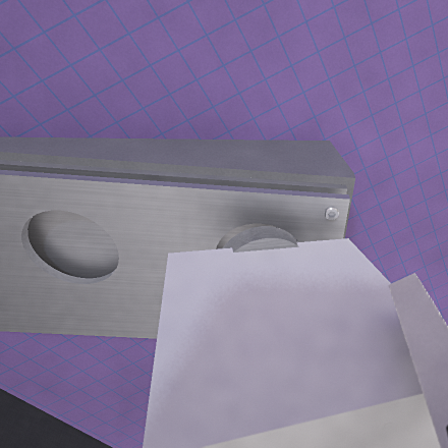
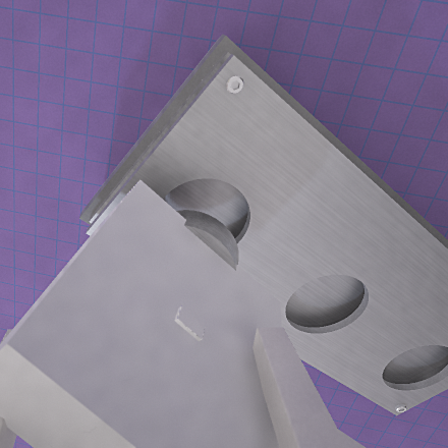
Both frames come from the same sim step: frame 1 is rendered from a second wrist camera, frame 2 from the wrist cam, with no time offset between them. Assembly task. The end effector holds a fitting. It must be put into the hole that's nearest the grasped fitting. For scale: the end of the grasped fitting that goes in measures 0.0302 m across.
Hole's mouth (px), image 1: (259, 260)
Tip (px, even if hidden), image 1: (260, 265)
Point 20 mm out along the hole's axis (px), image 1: (253, 302)
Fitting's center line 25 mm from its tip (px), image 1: (276, 312)
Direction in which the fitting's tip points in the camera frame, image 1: [-0.29, -0.31, 0.91]
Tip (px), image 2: (192, 248)
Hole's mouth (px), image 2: (202, 221)
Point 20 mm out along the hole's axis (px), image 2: (212, 258)
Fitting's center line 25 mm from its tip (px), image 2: (172, 302)
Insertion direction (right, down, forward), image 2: [-0.01, -0.48, 0.88]
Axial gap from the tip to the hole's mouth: 10 mm
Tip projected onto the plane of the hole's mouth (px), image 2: (189, 231)
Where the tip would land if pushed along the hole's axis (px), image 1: (262, 248)
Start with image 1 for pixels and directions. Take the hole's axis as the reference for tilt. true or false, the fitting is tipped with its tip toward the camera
false
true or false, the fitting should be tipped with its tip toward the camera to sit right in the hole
true
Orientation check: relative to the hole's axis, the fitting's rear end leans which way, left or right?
Right
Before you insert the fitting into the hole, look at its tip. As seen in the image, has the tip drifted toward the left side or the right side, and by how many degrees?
The left side, 14.3 degrees
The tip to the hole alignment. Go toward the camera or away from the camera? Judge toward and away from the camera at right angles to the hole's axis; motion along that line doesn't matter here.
Away
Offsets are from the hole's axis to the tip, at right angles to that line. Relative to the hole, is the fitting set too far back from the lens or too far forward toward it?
Too far forward toward the lens, 6 mm.
